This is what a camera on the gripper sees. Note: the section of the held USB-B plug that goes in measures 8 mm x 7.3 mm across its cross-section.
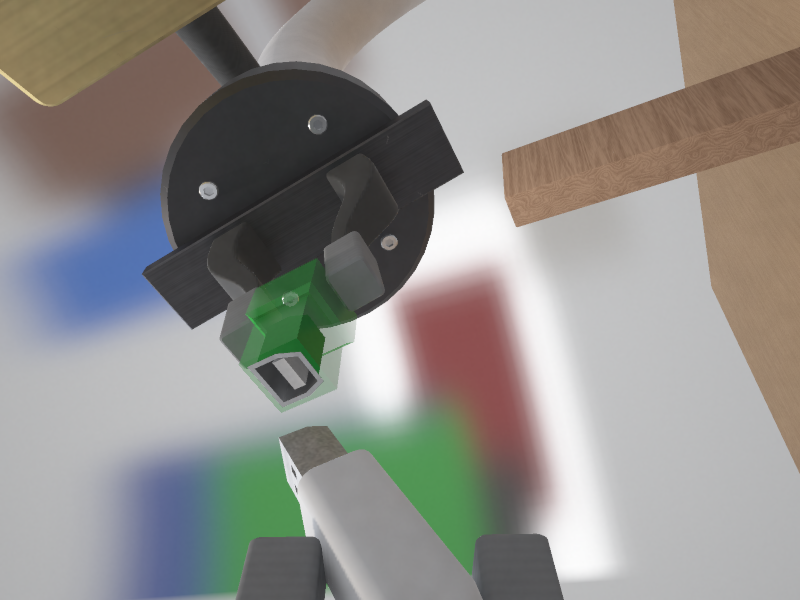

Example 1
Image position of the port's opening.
(288, 377)
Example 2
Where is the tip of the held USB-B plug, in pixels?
(306, 449)
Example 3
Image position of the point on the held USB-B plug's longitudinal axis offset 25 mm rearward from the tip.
(386, 572)
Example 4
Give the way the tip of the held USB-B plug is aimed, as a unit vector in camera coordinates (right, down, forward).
[-0.49, -0.33, 0.80]
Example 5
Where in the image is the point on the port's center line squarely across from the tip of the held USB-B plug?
(274, 432)
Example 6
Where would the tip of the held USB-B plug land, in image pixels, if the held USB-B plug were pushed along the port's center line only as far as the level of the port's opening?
(315, 393)
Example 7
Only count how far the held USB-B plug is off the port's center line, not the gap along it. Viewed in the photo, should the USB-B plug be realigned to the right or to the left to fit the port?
Left
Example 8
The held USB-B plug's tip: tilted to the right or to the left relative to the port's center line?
left
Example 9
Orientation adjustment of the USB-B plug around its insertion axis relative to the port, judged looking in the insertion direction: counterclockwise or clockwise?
counterclockwise
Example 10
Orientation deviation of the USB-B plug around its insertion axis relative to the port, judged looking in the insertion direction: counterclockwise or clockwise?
clockwise
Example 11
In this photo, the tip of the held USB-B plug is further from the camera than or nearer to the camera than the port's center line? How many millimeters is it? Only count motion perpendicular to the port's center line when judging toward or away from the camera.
further, 2.4 mm
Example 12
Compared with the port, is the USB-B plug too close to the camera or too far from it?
Too far
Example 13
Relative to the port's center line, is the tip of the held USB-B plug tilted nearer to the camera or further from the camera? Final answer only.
further
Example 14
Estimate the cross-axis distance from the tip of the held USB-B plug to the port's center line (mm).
5.5 mm
